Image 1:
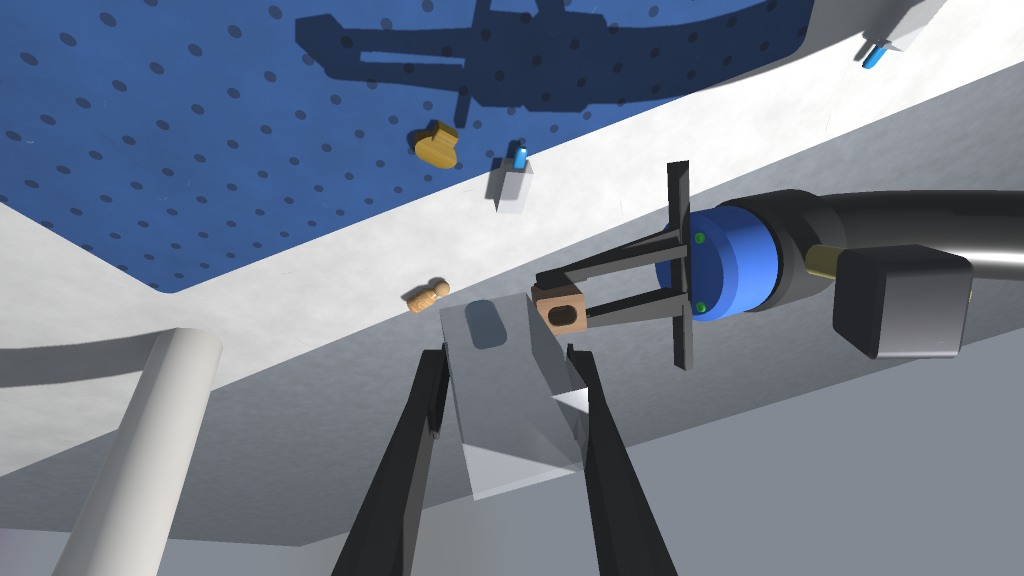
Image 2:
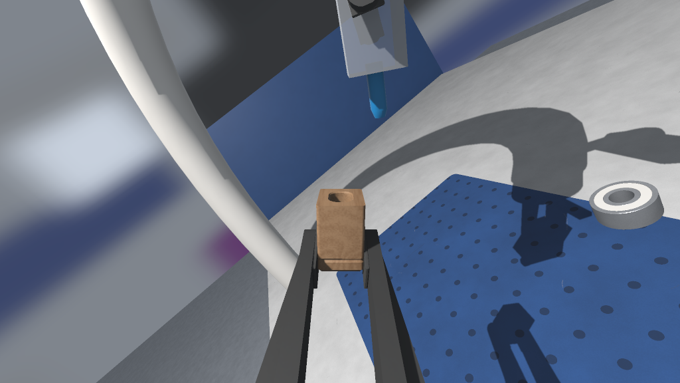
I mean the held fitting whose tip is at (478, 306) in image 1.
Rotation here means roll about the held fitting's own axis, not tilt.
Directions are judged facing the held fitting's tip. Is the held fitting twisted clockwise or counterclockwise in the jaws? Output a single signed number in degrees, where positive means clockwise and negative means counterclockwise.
+7
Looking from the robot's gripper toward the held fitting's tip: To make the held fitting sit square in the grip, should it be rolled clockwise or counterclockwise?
clockwise
